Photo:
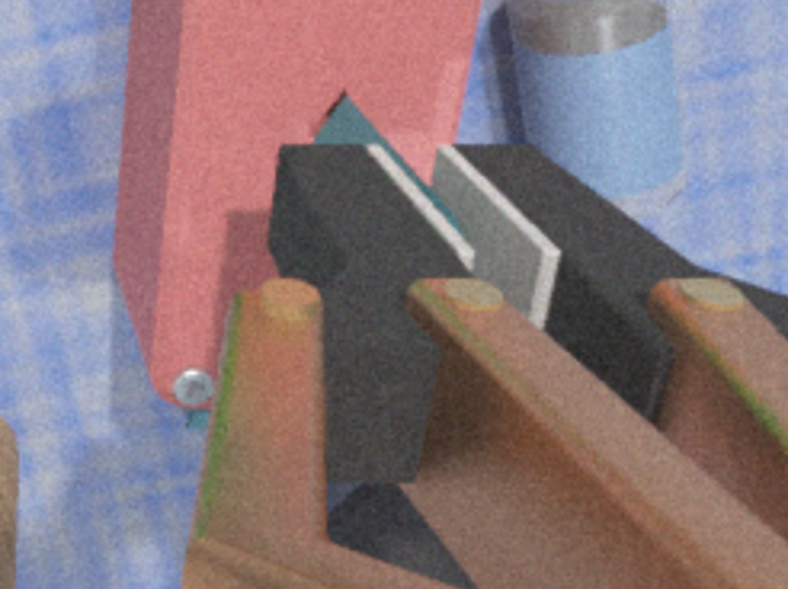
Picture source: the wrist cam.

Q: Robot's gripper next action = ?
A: It's lined up and straight, so guide it straight in.
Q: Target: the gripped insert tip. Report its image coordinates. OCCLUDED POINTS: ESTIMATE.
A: [342, 125]
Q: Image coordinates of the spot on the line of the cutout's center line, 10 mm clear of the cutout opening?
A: [366, 155]
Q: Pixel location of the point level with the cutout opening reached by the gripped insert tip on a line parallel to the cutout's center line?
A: [339, 122]
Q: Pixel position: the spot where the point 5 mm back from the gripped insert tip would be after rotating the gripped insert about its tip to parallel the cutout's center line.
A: [355, 141]
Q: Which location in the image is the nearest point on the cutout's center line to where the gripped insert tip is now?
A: [342, 126]
